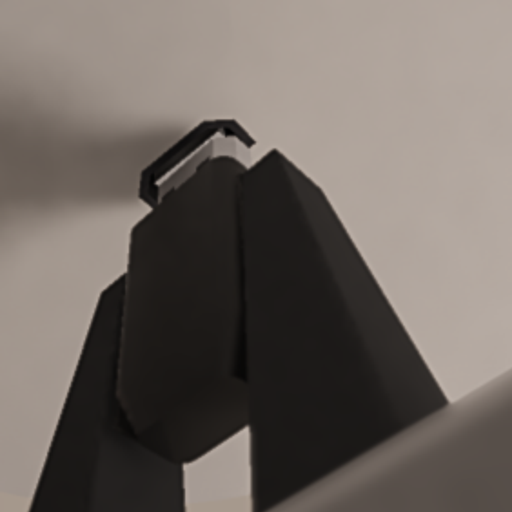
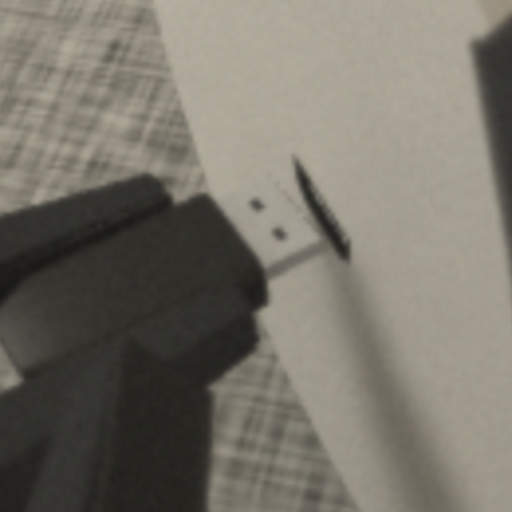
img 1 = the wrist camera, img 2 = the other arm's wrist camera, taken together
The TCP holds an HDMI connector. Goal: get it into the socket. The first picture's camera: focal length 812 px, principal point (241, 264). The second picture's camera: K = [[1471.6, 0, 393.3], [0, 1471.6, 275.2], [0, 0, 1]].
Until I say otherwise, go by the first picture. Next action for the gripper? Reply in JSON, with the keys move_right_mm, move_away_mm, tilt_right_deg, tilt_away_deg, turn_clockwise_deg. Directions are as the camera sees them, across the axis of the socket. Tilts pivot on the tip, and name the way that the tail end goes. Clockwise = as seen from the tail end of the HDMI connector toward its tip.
{"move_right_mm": -0.8, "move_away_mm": 0.5, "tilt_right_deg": 5, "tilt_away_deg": 0, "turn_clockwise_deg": 5}
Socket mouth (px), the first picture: (190, 163)
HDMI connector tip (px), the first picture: (198, 171)
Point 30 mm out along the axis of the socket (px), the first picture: (218, 315)
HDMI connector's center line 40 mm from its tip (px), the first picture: (203, 414)
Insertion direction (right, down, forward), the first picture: [-0.14, -0.61, 0.78]
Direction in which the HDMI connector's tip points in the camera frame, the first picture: [-0.05, -0.63, 0.77]
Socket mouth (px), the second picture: (321, 213)
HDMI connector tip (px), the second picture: (298, 216)
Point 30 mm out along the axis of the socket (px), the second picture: (108, 296)
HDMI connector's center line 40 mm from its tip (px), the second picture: (19, 356)
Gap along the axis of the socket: 3.0 mm
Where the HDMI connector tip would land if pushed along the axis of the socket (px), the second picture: (318, 208)
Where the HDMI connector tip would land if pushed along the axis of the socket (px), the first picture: (195, 159)
